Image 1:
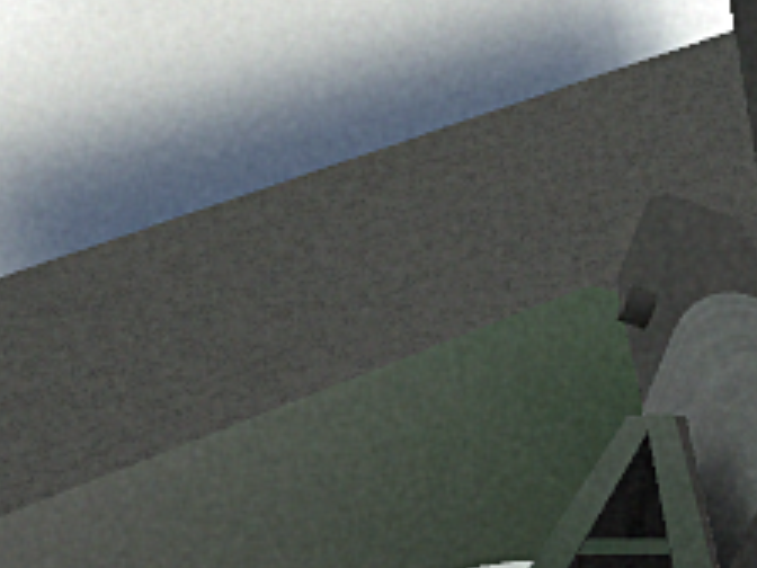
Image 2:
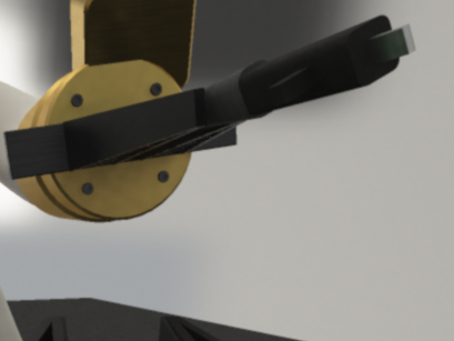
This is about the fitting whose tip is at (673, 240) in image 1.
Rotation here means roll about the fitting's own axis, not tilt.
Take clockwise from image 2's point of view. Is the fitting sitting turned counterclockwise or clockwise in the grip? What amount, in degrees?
Counterclockwise, 20°
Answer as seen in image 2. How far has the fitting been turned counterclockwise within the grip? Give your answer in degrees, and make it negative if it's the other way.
20
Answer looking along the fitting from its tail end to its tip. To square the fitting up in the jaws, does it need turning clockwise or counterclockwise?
Counterclockwise
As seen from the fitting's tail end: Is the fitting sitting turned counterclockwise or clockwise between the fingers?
Clockwise
